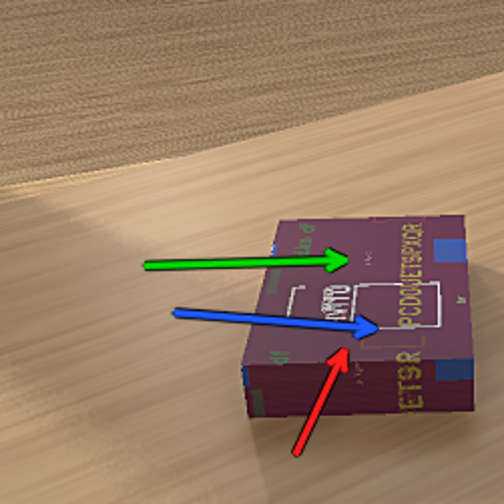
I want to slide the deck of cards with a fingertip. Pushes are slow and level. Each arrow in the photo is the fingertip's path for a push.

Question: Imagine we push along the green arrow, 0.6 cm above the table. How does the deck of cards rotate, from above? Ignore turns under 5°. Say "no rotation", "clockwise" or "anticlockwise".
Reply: clockwise

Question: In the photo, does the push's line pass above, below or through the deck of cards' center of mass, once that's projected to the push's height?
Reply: Above it

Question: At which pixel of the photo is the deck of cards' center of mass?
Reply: [367, 306]
